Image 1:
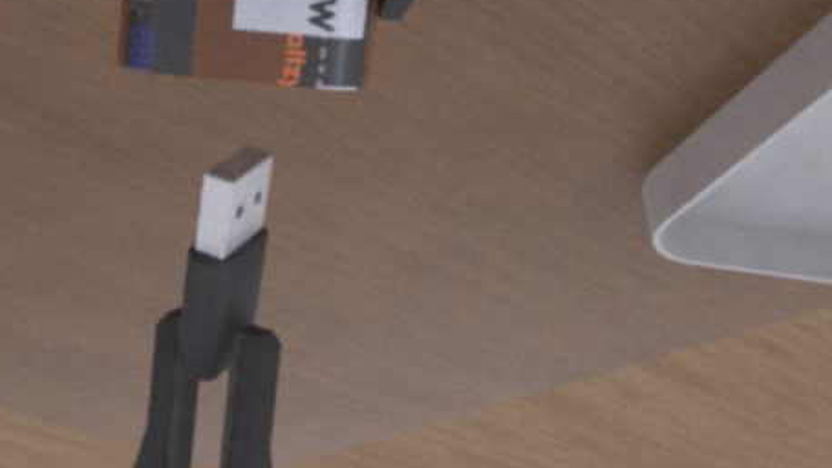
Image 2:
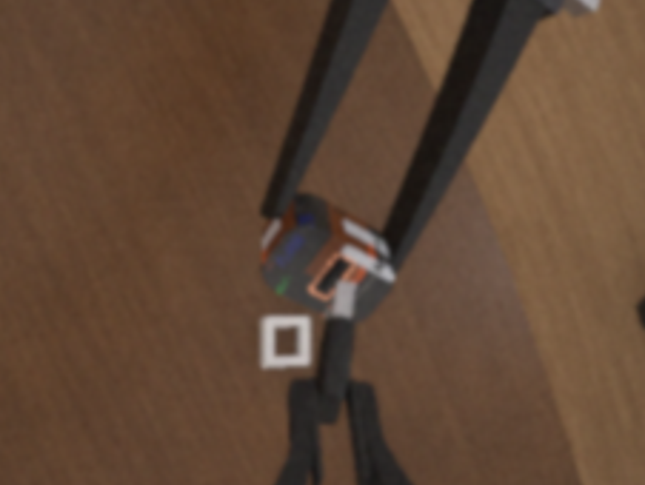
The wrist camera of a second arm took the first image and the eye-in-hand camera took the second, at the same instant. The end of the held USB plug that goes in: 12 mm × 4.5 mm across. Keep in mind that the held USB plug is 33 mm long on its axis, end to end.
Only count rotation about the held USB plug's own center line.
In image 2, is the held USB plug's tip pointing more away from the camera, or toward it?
Away
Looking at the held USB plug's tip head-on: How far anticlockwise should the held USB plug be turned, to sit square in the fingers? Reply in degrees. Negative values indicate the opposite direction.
1
